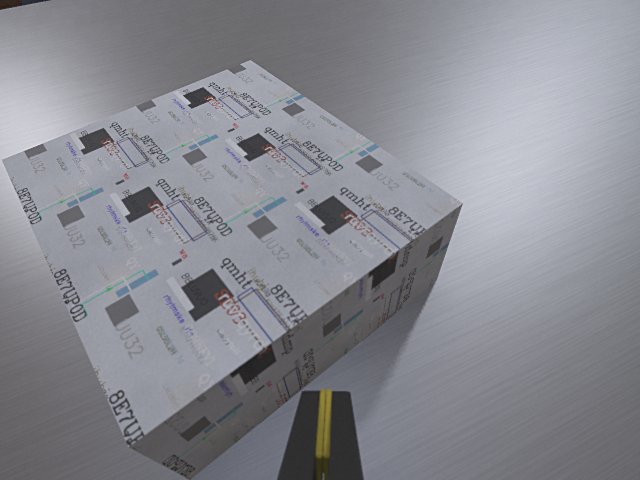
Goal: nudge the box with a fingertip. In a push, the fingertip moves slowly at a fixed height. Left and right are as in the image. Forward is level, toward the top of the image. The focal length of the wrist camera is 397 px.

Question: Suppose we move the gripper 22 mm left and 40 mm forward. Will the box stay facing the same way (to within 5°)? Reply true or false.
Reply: true

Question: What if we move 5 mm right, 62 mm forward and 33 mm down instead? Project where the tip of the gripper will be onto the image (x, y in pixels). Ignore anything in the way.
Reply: [336, 292]

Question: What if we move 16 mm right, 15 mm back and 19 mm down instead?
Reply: [374, 461]
